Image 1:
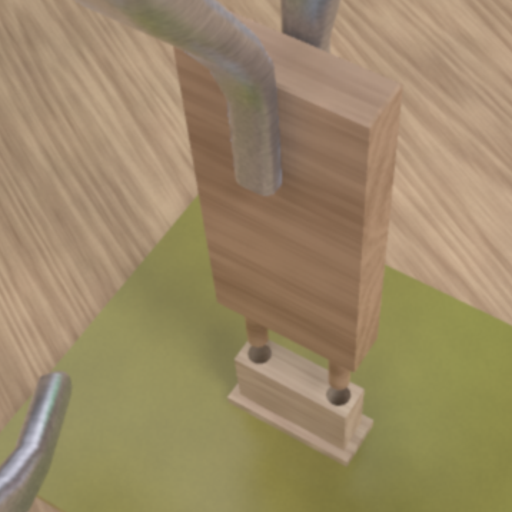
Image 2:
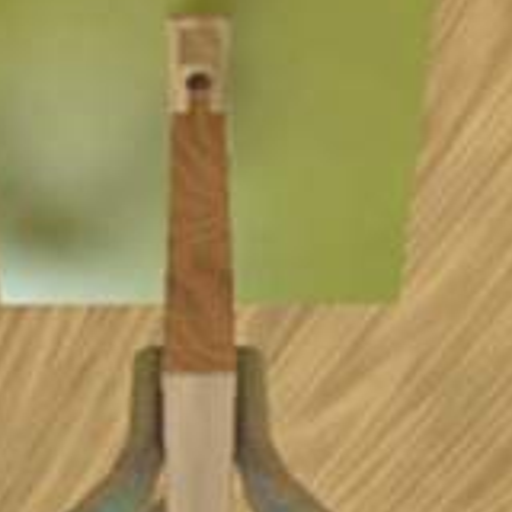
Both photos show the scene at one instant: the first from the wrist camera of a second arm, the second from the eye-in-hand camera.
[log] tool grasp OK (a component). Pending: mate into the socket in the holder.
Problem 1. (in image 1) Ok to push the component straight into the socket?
Yes. It's lined up and straight, so push it straight in.
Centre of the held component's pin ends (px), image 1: (298, 360)
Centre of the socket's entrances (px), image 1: (298, 374)
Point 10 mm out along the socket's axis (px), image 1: (297, 350)
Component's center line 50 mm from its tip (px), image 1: (291, 204)
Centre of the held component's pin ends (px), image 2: (199, 145)
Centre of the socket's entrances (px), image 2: (199, 130)
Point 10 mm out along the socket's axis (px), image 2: (199, 157)
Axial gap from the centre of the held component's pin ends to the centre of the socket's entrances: 6 mm
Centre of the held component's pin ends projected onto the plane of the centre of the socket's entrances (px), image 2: (199, 130)
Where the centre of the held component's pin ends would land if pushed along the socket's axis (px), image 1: (298, 374)
